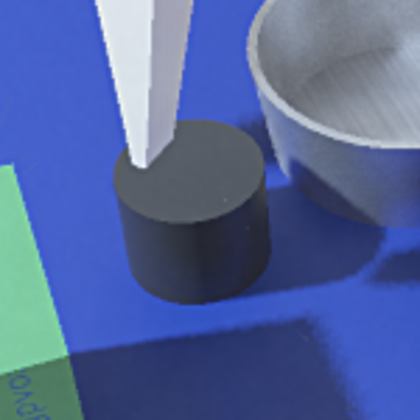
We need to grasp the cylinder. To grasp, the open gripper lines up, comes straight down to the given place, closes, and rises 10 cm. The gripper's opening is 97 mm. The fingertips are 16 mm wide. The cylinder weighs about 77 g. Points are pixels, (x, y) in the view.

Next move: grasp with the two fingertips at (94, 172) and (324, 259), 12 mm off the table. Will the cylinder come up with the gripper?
Yes.
